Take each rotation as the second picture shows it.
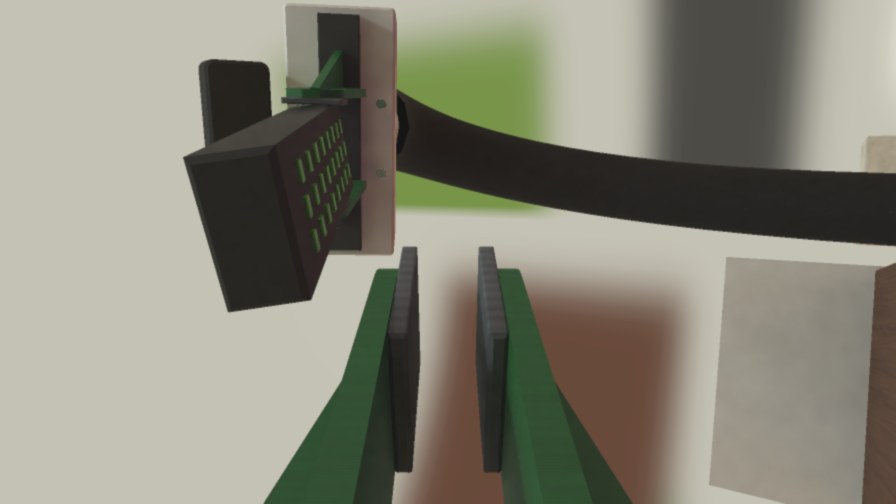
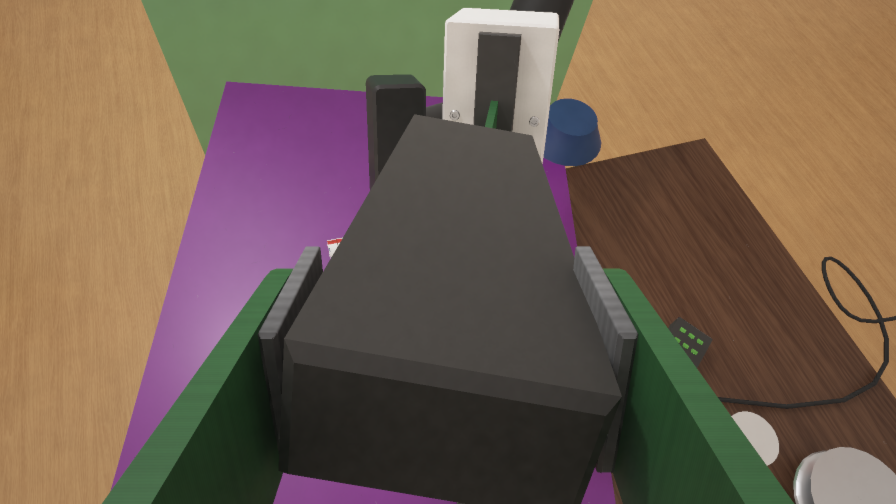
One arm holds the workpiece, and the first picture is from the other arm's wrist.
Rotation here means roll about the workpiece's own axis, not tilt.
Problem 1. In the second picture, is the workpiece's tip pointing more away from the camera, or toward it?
away
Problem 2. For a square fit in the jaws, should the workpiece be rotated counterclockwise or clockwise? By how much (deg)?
9° counterclockwise
